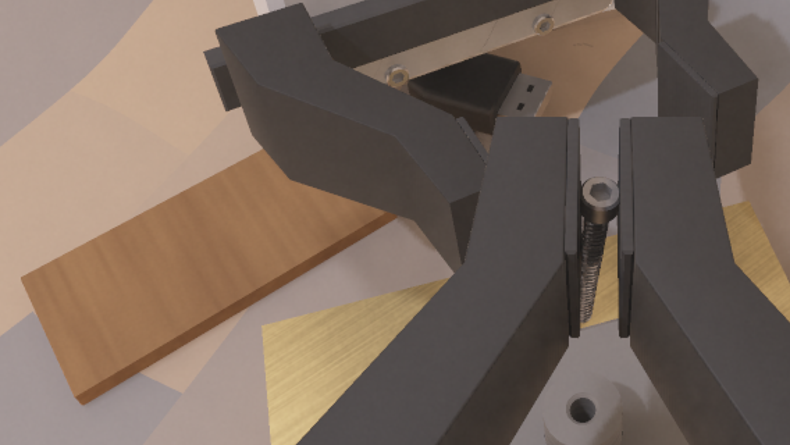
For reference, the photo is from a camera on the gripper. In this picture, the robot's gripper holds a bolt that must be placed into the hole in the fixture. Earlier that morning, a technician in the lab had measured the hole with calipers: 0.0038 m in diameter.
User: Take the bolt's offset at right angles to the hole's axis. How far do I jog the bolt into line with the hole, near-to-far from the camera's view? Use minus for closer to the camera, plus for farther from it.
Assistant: -4 mm
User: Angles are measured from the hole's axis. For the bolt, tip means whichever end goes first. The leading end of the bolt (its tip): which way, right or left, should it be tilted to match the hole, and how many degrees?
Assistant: Right, 5°
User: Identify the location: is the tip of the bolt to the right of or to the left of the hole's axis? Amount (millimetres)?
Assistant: 0 mm
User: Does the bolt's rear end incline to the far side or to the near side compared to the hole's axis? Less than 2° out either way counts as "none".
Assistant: none
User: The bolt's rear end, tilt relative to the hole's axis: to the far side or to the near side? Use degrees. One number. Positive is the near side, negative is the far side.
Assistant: 0
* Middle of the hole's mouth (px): (582, 408)
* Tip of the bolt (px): (580, 313)
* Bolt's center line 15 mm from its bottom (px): (590, 252)
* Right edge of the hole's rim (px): (595, 408)
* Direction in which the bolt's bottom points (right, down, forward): [-0.09, 0.66, 0.74]
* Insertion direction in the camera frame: [0.00, 0.67, 0.74]
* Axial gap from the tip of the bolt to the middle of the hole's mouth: 21 mm
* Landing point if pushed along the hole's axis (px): (582, 384)
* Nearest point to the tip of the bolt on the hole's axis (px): (580, 339)
